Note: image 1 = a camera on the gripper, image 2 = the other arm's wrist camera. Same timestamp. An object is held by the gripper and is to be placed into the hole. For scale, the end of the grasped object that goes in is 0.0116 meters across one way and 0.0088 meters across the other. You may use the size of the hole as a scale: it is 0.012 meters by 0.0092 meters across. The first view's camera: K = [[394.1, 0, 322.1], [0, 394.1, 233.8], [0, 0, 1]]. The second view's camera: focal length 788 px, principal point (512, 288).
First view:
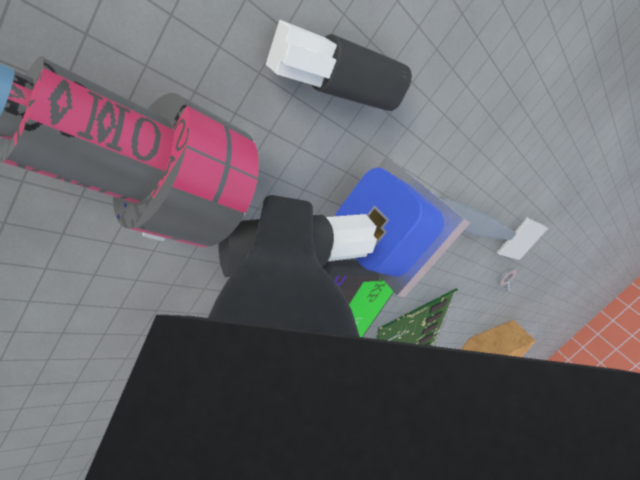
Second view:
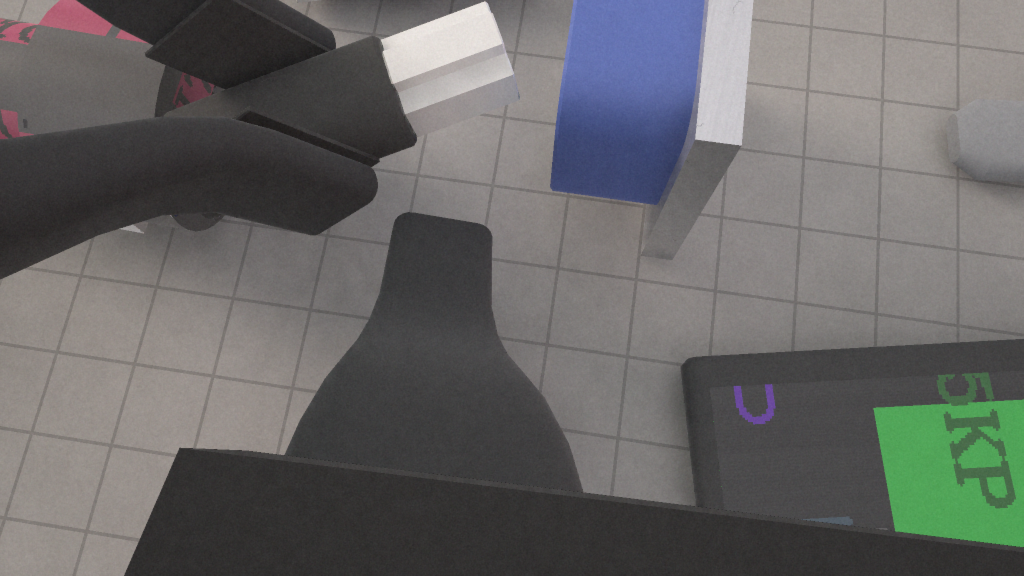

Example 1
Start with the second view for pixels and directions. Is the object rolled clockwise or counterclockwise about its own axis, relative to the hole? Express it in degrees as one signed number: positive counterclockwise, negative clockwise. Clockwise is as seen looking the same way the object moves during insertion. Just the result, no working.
0
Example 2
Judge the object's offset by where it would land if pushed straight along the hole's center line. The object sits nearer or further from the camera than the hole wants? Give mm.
Nearer, 5.9 mm.
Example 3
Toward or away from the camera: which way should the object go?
Away from the camera
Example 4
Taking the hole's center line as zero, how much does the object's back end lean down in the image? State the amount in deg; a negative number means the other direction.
27
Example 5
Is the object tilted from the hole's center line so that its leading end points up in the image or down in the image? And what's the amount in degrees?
Up, 27 degrees
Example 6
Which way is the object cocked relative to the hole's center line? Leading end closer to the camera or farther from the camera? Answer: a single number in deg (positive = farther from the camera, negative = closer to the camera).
9
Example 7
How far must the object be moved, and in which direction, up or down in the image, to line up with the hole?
3.4 mm down
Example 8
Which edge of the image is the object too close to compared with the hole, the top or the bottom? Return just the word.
top
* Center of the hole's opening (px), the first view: (369, 228)
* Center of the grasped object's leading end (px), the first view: (366, 235)
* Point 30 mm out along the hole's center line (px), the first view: (309, 204)
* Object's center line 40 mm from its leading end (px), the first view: (241, 248)
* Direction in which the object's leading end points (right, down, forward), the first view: [0.90, -0.09, 0.44]
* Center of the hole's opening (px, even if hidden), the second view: (563, 84)
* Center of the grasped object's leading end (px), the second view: (504, 50)
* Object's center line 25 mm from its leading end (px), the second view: (327, 115)
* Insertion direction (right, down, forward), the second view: [0.99, 0.14, -0.05]
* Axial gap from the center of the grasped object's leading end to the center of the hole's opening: 8.3 mm
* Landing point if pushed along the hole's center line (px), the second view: (566, 58)
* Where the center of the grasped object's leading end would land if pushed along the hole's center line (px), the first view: (381, 240)
